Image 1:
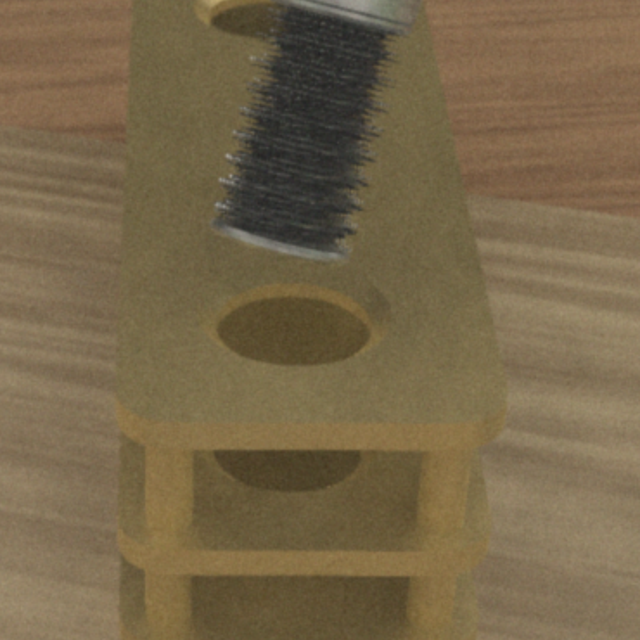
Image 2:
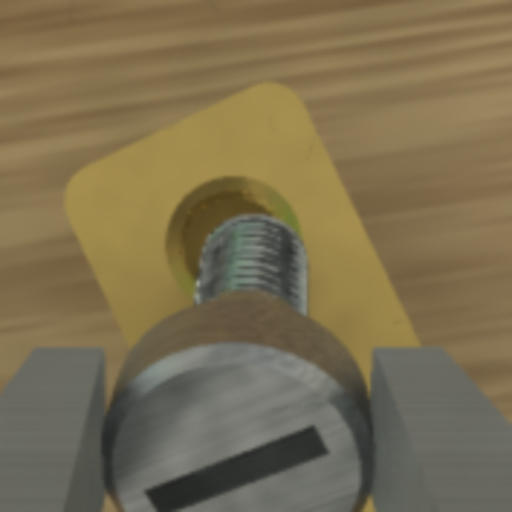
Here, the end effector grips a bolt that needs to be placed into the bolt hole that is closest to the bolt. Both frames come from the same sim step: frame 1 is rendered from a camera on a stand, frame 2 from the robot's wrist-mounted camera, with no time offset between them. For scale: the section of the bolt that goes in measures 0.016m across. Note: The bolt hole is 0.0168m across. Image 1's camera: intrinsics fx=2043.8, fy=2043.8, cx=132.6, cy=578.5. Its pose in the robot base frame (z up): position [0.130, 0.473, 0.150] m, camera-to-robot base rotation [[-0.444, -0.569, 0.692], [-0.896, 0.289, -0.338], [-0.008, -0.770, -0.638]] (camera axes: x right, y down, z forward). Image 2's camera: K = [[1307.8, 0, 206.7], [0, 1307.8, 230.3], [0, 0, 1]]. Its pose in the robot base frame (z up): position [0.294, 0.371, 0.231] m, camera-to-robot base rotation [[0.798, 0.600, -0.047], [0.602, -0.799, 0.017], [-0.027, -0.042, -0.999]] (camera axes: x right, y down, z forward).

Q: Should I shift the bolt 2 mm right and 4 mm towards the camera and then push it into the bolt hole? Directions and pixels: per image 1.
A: Not yet. Tilt the bolt's back end 12.2 degrees left and 23.7 degrees towards the camera, pivoting on its tip. Then make that move, and push it straight in.
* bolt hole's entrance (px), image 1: [294, 311]
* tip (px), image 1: [278, 246]
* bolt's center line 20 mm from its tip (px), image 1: [327, 57]
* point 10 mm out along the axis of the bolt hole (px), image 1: [298, 229]
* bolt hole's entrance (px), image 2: [233, 244]
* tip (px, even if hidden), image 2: [255, 260]
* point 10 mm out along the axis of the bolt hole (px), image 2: [233, 242]
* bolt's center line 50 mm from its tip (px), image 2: [237, 450]
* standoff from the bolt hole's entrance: 6 mm
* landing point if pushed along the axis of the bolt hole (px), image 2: [255, 261]
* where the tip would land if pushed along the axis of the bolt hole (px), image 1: [276, 293]
